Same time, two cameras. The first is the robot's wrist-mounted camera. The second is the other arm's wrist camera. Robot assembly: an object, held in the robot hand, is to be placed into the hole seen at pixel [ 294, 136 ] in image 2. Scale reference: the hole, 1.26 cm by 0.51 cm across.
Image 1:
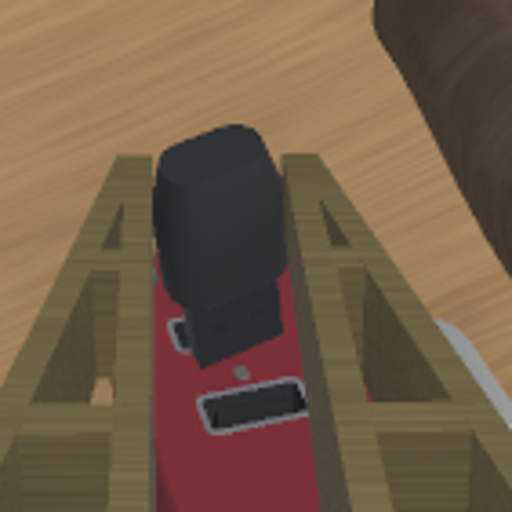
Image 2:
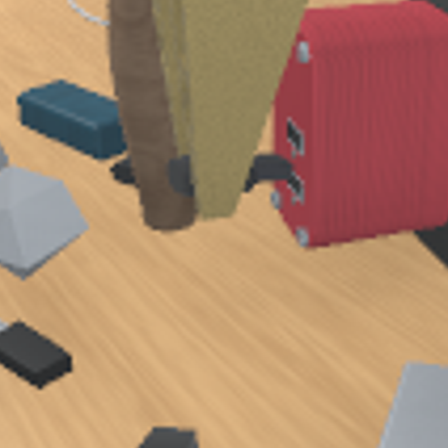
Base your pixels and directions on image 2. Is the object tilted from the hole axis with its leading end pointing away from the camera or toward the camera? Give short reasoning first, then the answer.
If it were straight, the object would be seen about 74° from end-on
It's seen about 65° from end-on
Its rear end leans 74 - 65 = 9° toward the camera, so its leading end points away from the camera
Answer: away
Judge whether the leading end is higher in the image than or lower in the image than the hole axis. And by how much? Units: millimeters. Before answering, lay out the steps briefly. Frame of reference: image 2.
Leading end at [284, 165], hole at [294, 136]
Gap along the axis ≈ 2.9 mm
Pushed straight in, it lands at [294, 163]
Its miss has a component of 26.8 px down in the image
Scale that way ≈ 3.71 px/mm
Offset = 26.8 / 3.71 = 7.2 mm
Answer: 7.2 mm lower
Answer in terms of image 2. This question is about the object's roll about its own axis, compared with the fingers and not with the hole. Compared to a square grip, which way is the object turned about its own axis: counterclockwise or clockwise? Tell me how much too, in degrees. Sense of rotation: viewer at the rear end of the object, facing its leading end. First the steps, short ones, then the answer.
Across its leading end, its midline runs from [284, 173] to [284, 157]
Square in the fingers, that would run from [282, 171] to [285, 158]
So it's rolled about 23° counterclockwise
Answer: 23° counterclockwise
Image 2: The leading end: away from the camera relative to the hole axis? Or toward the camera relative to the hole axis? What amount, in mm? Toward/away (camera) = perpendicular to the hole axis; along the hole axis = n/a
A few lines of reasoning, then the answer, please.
Image 2: leading end at [284, 165], hole at [294, 136]
Image 1: leading end at [235, 340], hole at [254, 405]
Let g be the gap along the axis, d the offset away from image 2's camera, and s the offset downward in image 2
s ≈ 7.2 mm
In image 2 it looks 3.9 mm out along the axis: 0.96 g + 0.3 d = 3.9
In image 1 it looks -2.4 mm across the axis (right is positive): 0.72 d - 0.7 s = -2.4
Solving: g = 2.9 mm, d = 3.7 mm
Answer: 3.7 mm away
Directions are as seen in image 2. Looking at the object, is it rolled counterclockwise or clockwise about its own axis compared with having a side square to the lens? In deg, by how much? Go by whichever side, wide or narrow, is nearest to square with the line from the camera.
Hard to tell from this view: probably between 39° clockwise and 6° counterclockwise. I'd look again from closer, or from another side.
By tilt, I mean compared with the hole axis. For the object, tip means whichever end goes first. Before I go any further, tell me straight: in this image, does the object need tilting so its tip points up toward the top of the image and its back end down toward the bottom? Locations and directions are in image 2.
Yes
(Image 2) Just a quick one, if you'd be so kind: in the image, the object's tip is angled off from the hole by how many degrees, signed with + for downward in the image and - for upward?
+2°
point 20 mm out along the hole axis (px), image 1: [254, 270]
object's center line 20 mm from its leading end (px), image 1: [220, 222]
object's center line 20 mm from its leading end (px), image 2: [214, 173]
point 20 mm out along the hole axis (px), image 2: [221, 146]
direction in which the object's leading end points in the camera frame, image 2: [0.87, -0.07, 0.50]
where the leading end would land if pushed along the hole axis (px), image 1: [236, 358]
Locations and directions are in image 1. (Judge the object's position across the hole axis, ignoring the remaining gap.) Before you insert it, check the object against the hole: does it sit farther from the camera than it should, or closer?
Farther
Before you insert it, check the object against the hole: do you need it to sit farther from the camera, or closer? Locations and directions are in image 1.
Closer
